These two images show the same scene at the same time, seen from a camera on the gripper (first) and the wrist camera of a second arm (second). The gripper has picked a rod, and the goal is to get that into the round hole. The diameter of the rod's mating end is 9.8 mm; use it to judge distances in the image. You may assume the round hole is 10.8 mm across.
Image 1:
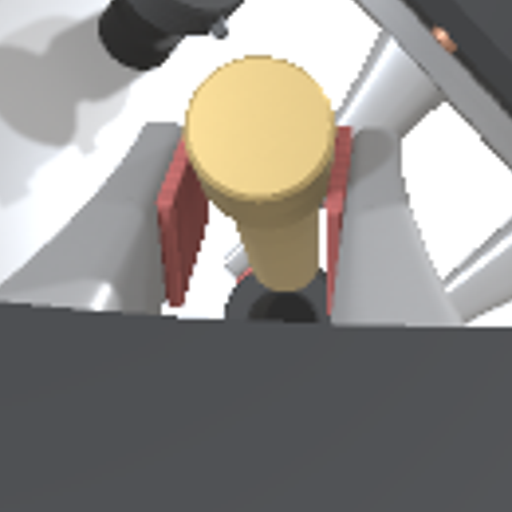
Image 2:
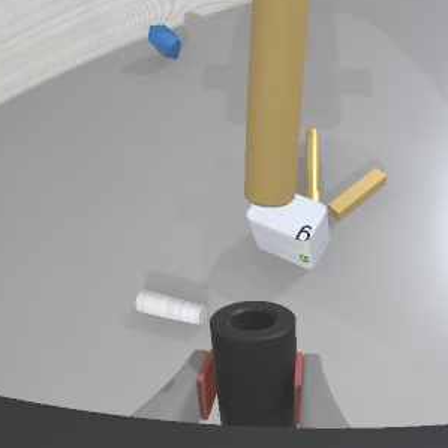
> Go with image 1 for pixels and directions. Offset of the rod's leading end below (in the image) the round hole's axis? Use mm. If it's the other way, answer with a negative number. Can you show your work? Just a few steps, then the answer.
Leading end at (285, 258), round hole at (283, 325)
Gap along the axis ≈ 30.6 mm
Pushed straight in, it lands at (305, 260)
Its miss has a component of 65.3 px up in the image
Scale that way ≈ 6.04 px/mm
Offset = 65.3 / 6.04 = 10.8 mm
Final answer: -10.8

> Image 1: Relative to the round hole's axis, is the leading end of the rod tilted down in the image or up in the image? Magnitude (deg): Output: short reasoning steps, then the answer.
Leading end at (285, 258)
50 mm back along its center line: (269, 179)
If it were straight, that would be at (230, 252)
The difference has a component of 74.5 px up in the image
At about 9.95 px/mm, that's 74.5 / 9.95 = 7.5 mm
Its tail end leans asin(7.5 / 50) = 9° that way, so its leading end points down in the image
Final answer: down, 9°

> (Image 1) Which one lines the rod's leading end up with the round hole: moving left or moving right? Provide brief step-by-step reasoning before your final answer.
Leading end at (285, 258), round hole at (283, 325)
Gap along the axis ≈ 30.6 mm
Pushed straight in, it lands at (305, 260)
Its miss has a component of 21.3 px right
Scale that way ≈ 6.12 px/mm
Offset = 21.3 / 6.12 = 3.5 mm
Final answer: left

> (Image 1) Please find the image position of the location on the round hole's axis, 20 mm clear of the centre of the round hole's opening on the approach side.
(268, 330)

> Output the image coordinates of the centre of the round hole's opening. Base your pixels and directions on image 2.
(252, 318)

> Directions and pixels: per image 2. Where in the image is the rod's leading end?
(269, 199)

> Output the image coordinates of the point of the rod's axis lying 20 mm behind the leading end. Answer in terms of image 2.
(274, 96)

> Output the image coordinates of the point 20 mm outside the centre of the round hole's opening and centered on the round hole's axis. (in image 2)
(249, 236)

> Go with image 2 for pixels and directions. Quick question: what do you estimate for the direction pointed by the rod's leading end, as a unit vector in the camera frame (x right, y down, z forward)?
[-0.08, 0.90, 0.43]

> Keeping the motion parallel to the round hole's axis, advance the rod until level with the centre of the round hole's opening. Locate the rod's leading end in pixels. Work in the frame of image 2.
(272, 339)

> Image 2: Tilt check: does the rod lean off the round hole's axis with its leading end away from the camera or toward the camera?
away

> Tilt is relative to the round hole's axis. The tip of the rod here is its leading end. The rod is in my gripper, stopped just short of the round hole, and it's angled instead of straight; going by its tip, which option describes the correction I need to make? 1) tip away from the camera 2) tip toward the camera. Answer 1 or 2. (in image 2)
2
